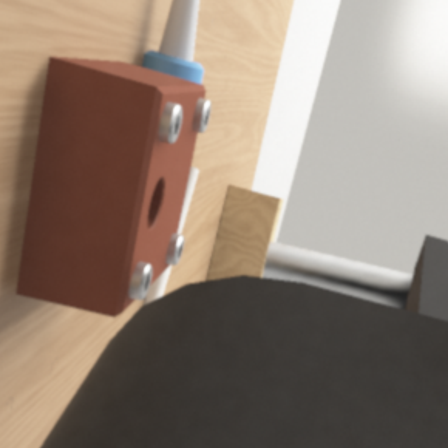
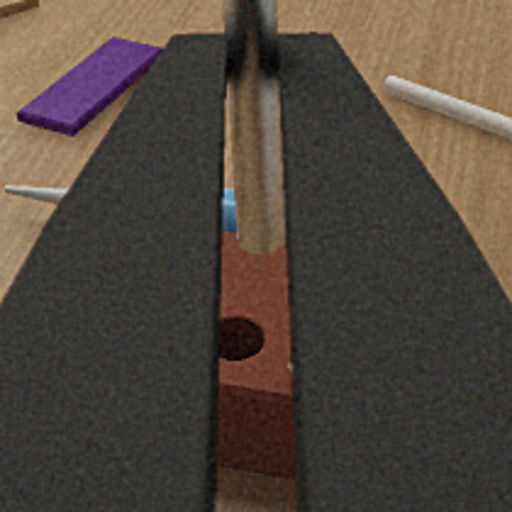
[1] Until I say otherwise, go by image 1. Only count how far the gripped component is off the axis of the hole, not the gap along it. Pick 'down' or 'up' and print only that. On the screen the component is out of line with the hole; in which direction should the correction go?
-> up
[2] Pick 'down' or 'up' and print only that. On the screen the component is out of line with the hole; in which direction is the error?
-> down
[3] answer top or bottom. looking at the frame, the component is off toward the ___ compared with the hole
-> bottom
